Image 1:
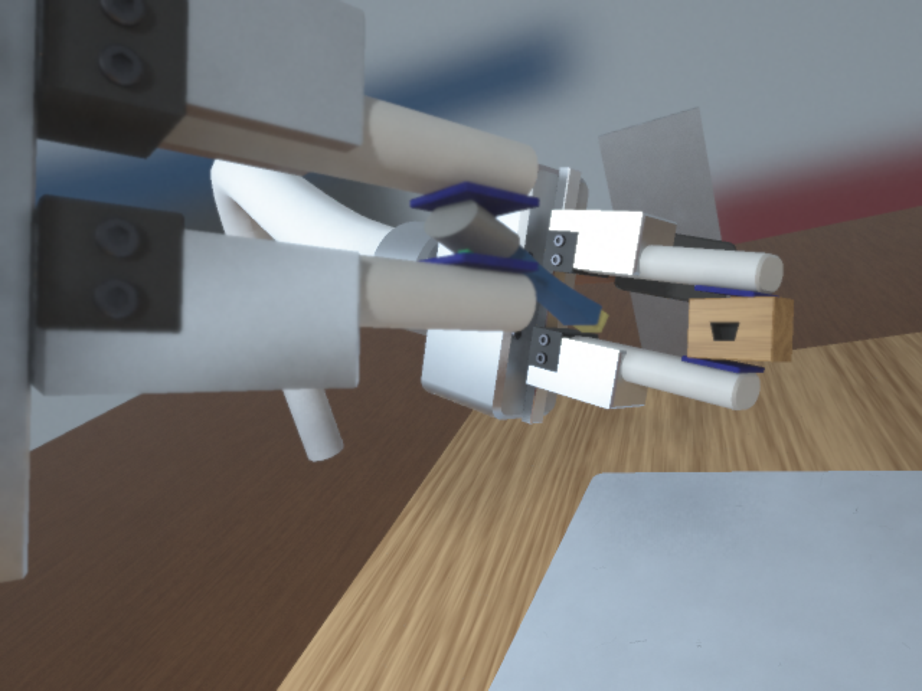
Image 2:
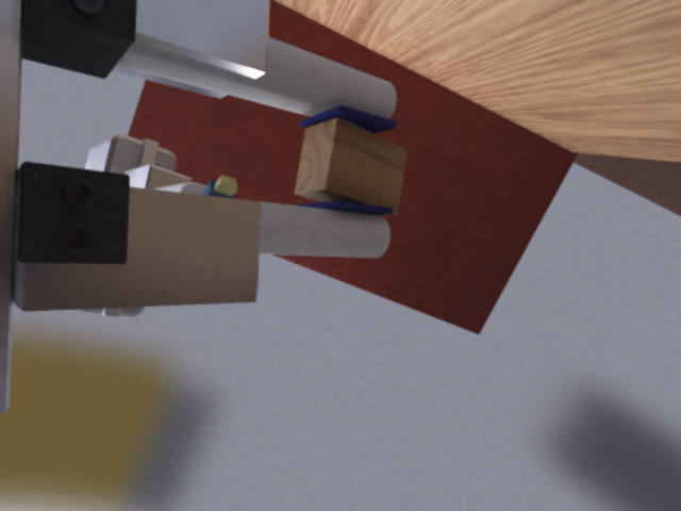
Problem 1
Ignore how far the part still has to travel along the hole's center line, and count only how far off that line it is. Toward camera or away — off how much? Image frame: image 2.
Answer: 5.9 mm toward the camera.
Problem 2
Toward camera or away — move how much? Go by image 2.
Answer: 5.9 mm away from the camera.
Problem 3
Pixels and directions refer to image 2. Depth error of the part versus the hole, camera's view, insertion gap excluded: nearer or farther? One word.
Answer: nearer
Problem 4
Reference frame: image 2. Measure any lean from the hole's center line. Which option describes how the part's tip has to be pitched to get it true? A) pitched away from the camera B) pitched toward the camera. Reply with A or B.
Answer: B
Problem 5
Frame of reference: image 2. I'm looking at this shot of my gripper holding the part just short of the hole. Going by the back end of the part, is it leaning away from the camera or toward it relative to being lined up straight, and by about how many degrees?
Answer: Toward the camera, 8°
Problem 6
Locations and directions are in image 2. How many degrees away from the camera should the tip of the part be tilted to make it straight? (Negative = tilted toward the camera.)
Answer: -8°
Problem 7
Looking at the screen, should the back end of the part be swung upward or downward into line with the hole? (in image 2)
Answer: upward
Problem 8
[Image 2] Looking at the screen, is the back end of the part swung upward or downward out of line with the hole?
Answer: downward
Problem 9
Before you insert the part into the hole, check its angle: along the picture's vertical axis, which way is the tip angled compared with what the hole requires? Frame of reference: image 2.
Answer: Up
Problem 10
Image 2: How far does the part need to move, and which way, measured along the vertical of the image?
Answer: 3.0 mm toward the bottom
